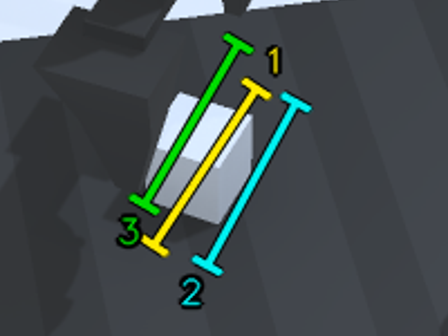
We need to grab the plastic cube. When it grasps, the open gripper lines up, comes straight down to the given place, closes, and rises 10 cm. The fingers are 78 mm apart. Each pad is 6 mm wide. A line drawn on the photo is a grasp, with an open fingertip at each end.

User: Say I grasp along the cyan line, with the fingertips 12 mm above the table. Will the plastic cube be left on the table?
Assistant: Yes.
